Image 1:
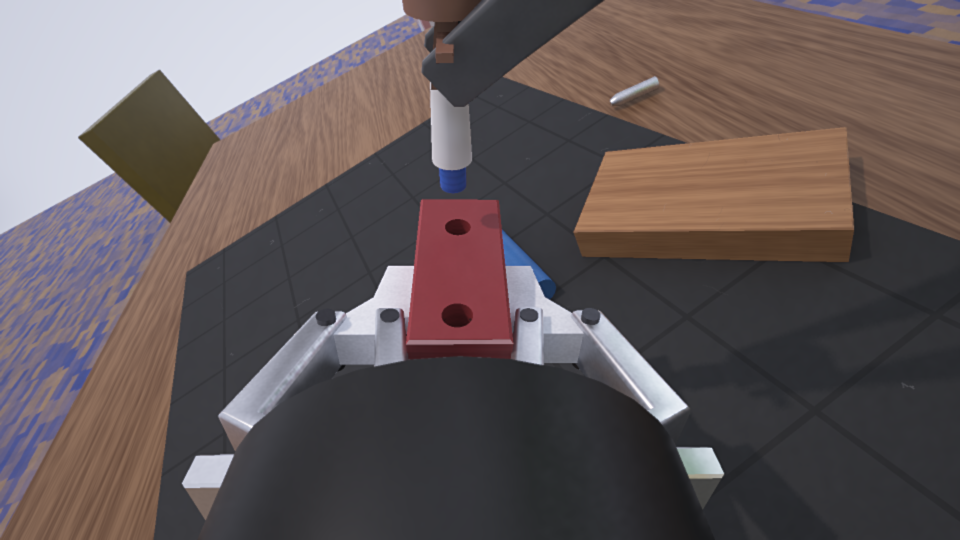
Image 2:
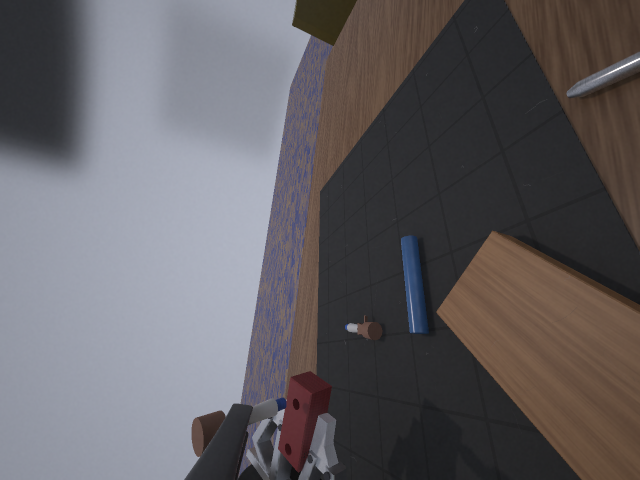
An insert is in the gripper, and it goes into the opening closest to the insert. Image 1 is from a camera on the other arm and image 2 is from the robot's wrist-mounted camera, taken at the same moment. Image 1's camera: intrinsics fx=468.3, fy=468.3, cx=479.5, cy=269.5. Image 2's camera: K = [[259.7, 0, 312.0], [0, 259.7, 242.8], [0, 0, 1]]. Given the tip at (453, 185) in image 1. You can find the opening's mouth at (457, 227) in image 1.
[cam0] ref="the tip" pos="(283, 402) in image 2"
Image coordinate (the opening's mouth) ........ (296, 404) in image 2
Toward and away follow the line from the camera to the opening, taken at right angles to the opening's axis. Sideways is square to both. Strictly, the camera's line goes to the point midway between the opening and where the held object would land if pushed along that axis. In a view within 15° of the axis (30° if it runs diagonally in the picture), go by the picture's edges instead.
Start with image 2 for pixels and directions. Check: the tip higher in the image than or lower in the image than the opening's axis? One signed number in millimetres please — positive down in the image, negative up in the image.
-4
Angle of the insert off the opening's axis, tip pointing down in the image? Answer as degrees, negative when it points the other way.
0
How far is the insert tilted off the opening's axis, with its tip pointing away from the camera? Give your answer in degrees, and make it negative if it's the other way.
-3
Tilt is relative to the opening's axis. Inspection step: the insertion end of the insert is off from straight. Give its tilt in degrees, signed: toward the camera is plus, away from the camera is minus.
3°
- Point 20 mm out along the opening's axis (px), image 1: (457, 163)
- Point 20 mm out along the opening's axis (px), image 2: (272, 413)
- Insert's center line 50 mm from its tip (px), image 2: (209, 432)
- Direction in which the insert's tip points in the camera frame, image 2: [0.73, 0.10, 0.67]
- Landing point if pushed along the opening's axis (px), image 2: (295, 398)
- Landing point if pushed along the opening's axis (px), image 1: (453, 218)
